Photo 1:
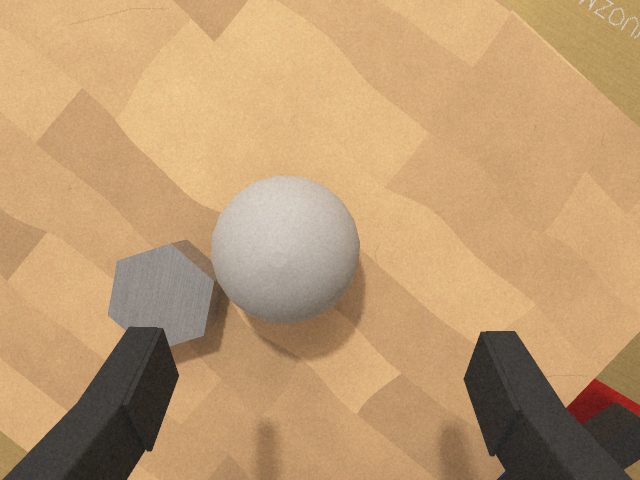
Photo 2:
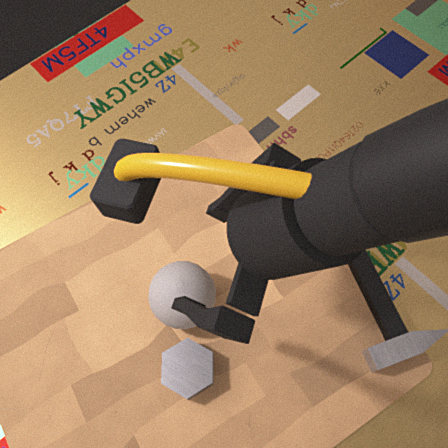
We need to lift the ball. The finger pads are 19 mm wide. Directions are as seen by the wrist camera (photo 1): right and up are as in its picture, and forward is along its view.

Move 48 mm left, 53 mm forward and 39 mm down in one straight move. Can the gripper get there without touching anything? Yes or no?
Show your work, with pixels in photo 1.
Path of the gripper's tip: (321, 354) to (200, 411)
Height above the table: 108 mm to 58 mm
Nothing is in the way.
Answer: Yes

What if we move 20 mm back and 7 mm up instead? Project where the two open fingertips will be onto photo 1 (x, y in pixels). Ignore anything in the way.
(134, 349) and (509, 353)

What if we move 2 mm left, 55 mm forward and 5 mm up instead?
(220, 300) and (412, 302)
